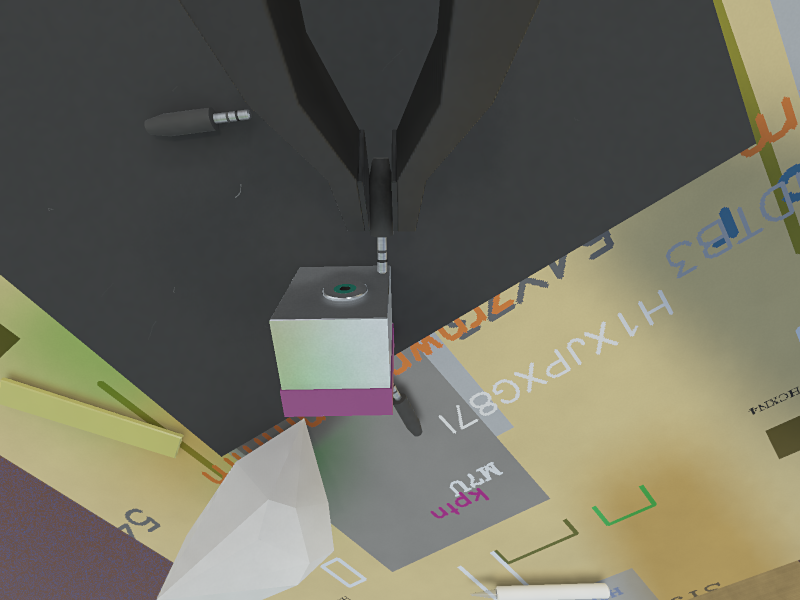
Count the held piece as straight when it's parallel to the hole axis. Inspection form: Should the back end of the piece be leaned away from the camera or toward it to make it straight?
The back end should be leaned 3° toward the camera.

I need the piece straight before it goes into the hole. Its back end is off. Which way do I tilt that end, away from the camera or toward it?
Toward the camera.

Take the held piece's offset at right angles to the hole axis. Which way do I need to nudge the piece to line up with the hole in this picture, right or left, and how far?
Left, 14.3 mm

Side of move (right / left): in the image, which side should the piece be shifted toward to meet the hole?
Left

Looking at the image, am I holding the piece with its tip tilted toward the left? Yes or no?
Yes

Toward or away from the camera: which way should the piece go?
Away from the camera

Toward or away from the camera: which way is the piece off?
Toward the camera

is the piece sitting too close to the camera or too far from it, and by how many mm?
too close to the camera, 9.4 mm
